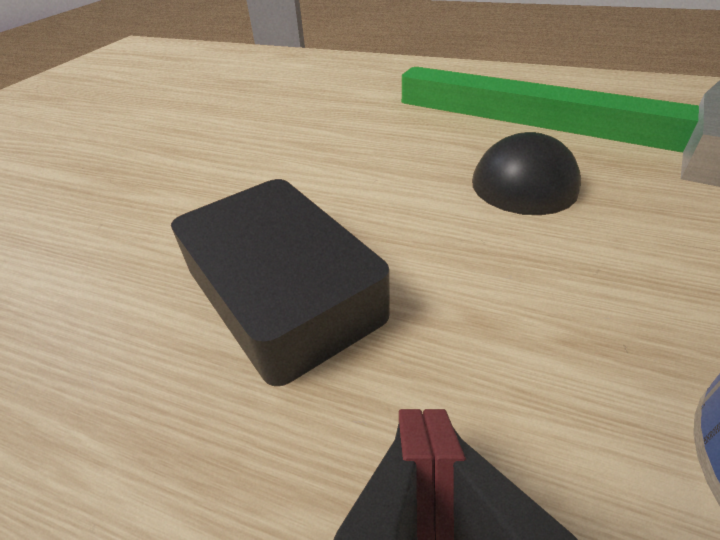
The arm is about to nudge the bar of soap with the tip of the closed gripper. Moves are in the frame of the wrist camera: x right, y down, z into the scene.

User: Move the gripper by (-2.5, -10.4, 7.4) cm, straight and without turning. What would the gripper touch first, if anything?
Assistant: The bar of soap

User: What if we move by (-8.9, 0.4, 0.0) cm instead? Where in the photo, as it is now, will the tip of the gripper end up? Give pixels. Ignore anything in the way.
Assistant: (95, 465)

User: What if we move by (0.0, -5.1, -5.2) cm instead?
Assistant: (469, 251)

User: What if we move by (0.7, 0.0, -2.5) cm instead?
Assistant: (473, 494)

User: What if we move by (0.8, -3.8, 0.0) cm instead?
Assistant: (451, 307)

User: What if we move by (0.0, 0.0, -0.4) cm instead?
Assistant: (425, 455)
